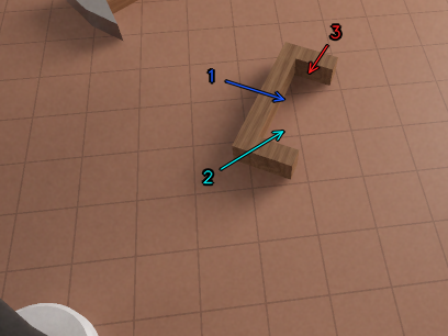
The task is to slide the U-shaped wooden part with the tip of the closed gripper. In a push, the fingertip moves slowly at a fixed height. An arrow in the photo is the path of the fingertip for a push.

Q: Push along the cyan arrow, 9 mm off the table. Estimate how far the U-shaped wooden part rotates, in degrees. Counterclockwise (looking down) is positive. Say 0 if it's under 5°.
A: 16
